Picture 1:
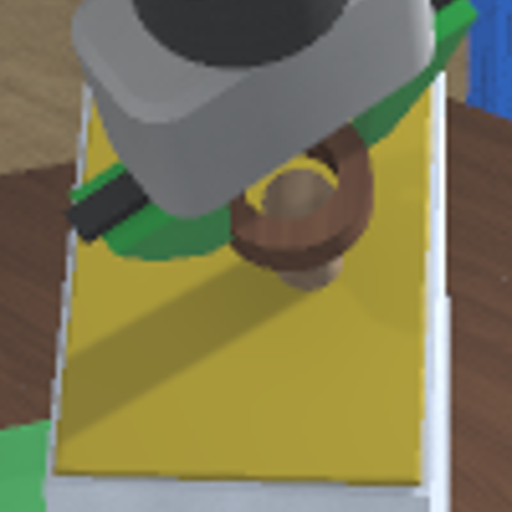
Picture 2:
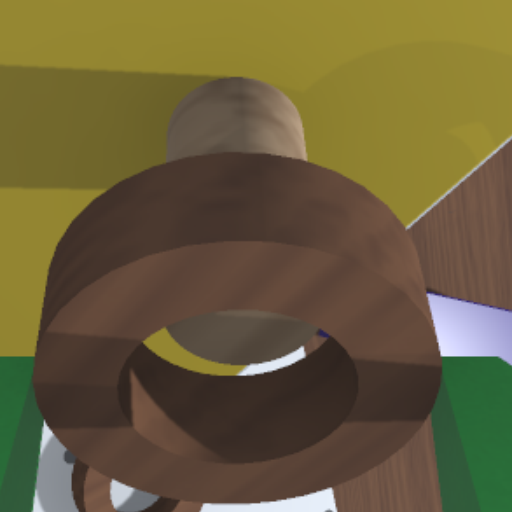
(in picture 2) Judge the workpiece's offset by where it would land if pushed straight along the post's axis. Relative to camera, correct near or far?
Far

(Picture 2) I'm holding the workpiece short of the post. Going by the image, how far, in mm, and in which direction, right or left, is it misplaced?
1 mm, left
